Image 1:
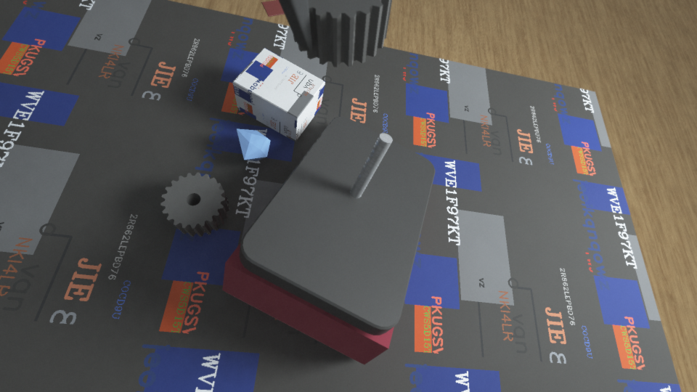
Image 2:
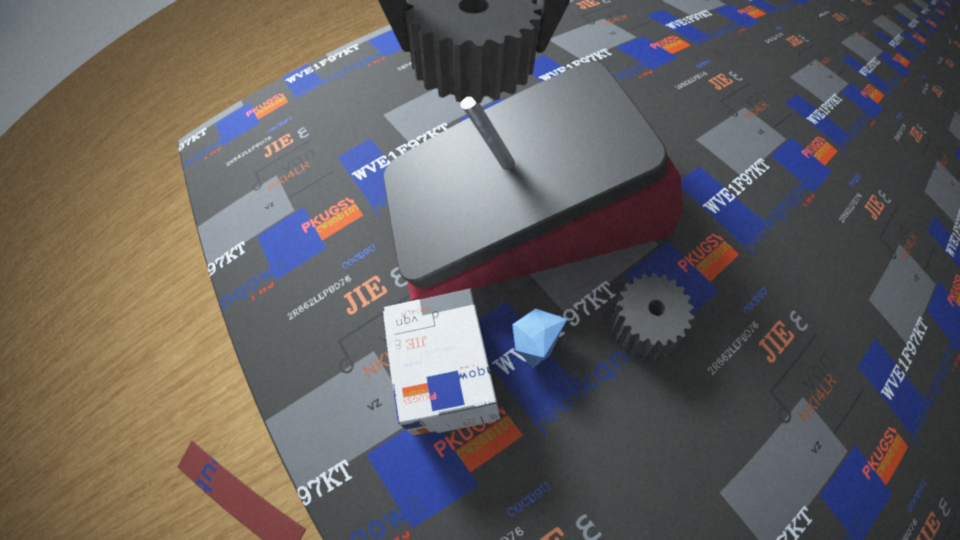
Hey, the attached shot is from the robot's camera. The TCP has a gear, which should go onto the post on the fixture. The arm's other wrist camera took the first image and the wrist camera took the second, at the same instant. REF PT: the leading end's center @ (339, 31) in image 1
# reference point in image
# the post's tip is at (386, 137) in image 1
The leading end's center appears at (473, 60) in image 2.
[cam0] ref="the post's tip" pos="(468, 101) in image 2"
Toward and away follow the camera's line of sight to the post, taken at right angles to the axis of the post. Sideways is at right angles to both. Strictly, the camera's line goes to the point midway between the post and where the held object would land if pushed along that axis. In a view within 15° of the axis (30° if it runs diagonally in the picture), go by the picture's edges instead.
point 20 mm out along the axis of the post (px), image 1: (402, 107)
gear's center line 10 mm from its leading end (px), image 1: (339, 9)
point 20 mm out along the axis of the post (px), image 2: (448, 70)
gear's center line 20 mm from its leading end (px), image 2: (473, 9)
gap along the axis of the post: 44.3 mm
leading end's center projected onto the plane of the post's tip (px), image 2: (521, 144)
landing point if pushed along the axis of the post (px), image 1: (313, 116)
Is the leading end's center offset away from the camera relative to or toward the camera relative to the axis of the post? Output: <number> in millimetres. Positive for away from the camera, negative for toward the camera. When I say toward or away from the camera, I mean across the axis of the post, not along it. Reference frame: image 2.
-39.0
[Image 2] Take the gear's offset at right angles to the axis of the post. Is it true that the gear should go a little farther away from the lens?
Yes
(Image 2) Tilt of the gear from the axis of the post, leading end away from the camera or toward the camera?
away
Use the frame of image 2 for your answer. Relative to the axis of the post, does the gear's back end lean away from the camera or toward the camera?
toward
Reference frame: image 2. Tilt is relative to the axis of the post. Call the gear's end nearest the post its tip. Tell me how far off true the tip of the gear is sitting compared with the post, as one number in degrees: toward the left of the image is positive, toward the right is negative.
22°
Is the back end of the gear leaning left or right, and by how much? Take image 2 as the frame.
Right, 22°
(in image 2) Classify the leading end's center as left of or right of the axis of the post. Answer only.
right
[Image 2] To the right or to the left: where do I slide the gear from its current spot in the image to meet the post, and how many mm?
To the left, 9.4 mm
